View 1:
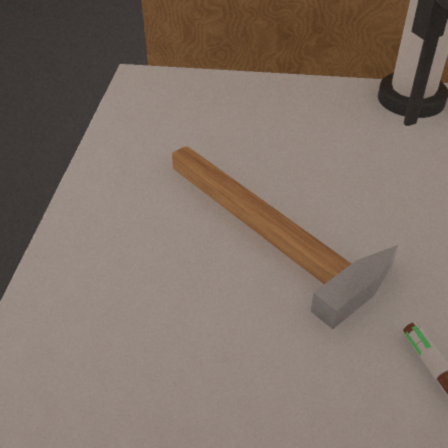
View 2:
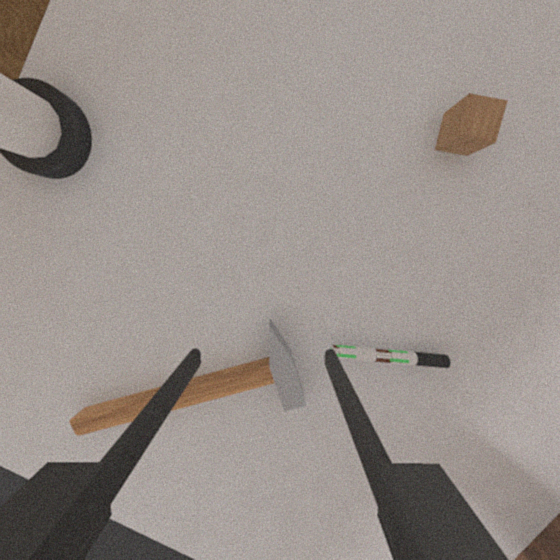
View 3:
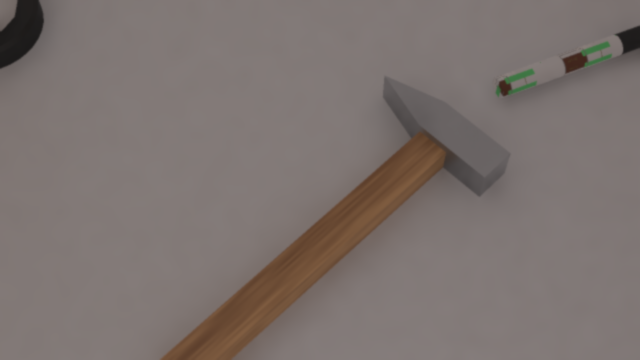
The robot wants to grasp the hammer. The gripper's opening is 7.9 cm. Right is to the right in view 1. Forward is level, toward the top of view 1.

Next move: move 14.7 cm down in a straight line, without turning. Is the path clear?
No.
